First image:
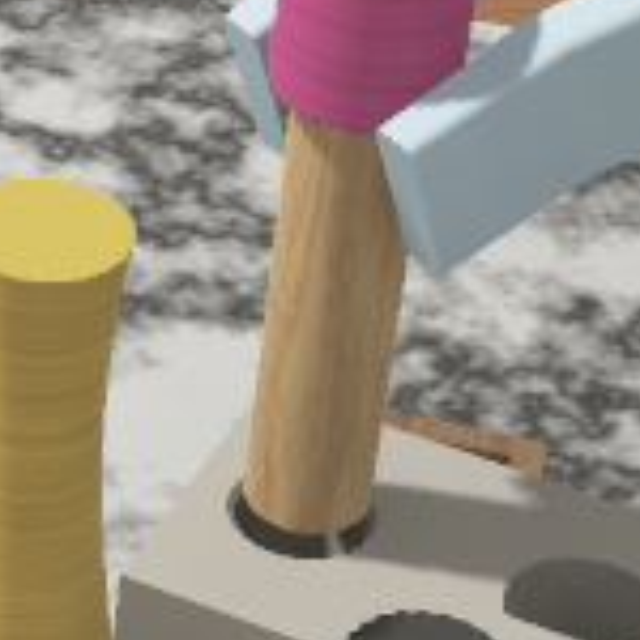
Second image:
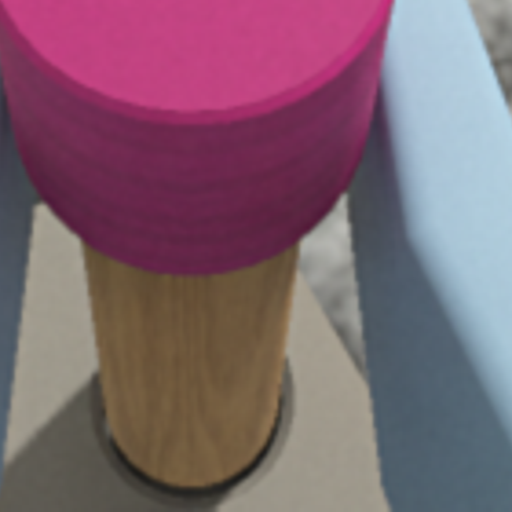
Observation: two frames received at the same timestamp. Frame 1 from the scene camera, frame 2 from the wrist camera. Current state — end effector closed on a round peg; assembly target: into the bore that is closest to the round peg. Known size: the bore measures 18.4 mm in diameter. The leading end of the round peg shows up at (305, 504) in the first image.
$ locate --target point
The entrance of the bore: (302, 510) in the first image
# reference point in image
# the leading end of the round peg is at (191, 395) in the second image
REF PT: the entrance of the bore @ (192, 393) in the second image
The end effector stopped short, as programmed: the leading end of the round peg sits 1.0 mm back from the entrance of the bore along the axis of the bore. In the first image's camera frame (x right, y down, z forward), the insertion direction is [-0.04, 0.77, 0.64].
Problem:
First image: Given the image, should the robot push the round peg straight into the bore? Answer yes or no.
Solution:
Yes. It's lined up and straight, so push it straight in.
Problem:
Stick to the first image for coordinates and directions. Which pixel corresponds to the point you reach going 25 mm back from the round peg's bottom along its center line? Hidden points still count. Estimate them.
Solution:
(326, 356)
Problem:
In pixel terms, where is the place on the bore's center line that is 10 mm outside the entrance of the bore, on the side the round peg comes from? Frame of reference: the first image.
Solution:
(310, 453)
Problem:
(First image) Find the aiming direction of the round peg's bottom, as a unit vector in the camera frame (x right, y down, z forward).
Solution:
[-0.04, 0.77, 0.64]
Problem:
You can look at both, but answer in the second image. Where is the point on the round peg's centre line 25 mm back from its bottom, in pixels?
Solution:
(191, 309)
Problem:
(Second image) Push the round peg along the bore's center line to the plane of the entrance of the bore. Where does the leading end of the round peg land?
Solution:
(191, 398)
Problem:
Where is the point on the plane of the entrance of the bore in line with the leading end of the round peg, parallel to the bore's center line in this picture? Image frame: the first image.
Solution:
(304, 510)
